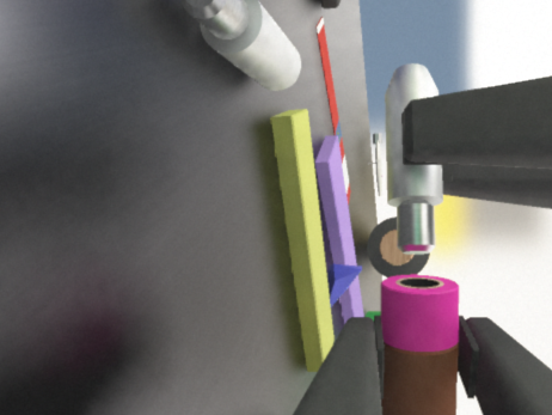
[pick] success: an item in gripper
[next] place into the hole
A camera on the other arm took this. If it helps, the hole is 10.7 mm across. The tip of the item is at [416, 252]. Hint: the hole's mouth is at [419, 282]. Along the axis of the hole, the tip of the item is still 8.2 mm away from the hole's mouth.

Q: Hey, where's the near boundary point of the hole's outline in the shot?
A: [419, 287]

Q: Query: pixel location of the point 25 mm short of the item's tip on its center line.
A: [413, 164]

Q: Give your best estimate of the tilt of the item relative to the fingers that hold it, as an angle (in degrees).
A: 90

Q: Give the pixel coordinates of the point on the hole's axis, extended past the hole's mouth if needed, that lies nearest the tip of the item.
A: [420, 252]

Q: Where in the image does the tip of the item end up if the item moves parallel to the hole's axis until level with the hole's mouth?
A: [416, 282]

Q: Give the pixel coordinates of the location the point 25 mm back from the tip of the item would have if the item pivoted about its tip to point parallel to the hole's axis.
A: [417, 159]

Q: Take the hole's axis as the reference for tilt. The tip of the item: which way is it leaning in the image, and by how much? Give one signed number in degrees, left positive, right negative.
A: -3°

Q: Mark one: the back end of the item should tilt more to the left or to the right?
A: right

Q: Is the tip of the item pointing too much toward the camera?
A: Yes

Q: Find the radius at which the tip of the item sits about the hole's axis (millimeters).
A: 0.9
